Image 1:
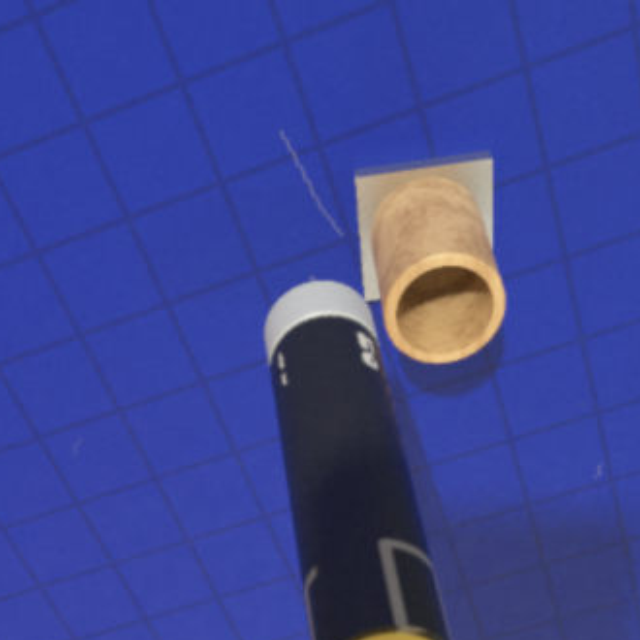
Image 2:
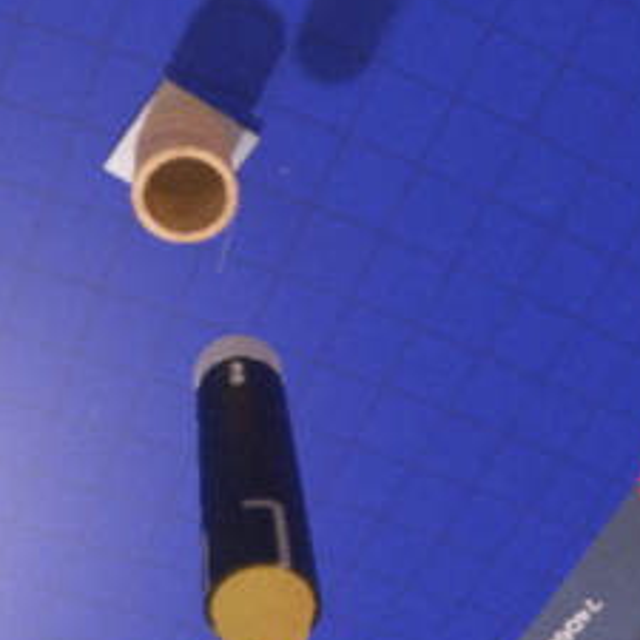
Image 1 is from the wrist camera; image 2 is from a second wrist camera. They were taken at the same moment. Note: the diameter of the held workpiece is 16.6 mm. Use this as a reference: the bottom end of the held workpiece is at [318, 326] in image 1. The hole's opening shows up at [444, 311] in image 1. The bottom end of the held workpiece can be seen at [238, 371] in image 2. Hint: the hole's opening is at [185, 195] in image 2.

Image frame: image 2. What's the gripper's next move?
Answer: Tilt the held workpiece's rear end 3 degrees further from the camera, pivoting on its leading end. Move the held workpiece 0.006 m to the left and 0.027 m nearer to the camera. Then guide it straight in.

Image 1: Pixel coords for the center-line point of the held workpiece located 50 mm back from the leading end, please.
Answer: [361, 544]

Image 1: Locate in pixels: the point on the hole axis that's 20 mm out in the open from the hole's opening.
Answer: [460, 375]

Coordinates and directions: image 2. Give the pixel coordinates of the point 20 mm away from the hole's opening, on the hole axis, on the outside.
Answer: [188, 233]

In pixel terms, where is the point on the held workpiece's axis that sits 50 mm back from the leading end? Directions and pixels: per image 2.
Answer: [253, 515]

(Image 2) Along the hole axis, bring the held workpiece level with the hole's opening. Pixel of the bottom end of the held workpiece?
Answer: [229, 309]

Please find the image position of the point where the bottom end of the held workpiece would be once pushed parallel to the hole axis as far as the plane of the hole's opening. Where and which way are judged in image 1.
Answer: [308, 240]
